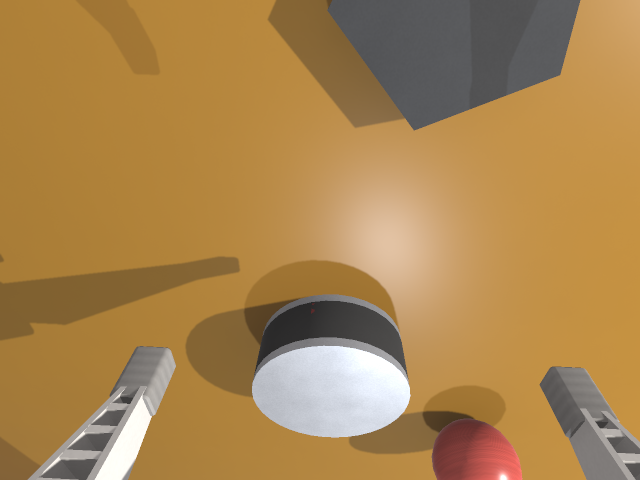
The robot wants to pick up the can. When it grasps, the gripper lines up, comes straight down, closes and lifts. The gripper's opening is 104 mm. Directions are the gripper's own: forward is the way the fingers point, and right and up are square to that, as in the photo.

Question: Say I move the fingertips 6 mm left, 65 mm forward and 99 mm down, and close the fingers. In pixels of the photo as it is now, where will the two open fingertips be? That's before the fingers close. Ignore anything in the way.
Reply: [240, 371] and [417, 380]

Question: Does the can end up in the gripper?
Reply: Yes.
